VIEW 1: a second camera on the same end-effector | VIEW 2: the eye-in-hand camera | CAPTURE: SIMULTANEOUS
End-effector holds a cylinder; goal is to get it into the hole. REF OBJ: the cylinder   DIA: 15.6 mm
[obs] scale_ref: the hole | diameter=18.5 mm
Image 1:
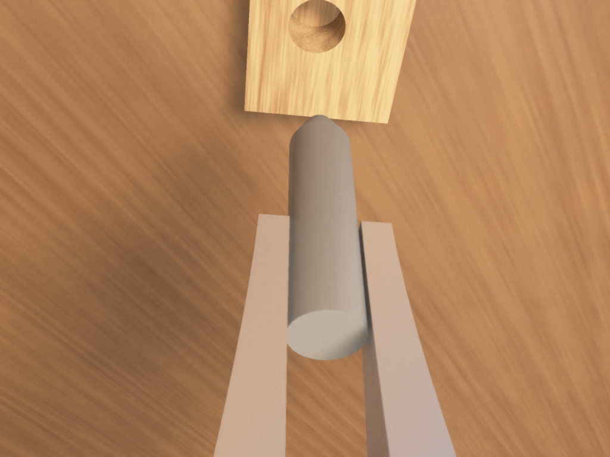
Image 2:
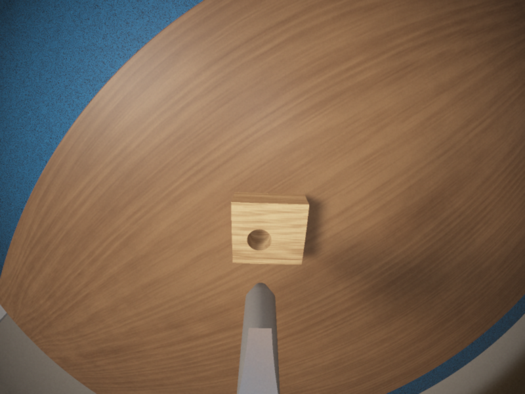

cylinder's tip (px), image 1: (319, 125)
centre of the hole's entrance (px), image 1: (317, 27)
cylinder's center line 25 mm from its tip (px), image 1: (321, 186)
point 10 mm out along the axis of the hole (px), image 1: (317, 42)
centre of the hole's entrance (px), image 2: (259, 240)
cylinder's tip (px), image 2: (260, 287)
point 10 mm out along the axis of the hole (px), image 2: (259, 247)
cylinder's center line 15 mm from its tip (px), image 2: (260, 306)
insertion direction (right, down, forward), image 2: [0.01, -0.34, 0.94]
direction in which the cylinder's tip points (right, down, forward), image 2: [0.01, -0.33, 0.94]
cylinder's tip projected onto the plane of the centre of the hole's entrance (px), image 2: (261, 240)
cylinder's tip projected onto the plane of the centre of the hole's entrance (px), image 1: (316, 32)

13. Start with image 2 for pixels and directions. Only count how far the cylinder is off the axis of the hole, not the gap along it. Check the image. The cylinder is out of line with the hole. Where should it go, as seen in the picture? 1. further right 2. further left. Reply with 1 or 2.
2

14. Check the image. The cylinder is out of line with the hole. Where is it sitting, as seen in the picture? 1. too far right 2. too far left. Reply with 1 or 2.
1

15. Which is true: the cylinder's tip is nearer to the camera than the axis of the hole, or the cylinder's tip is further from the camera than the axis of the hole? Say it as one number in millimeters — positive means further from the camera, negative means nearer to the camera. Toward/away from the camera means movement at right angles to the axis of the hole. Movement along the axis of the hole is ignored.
0.0
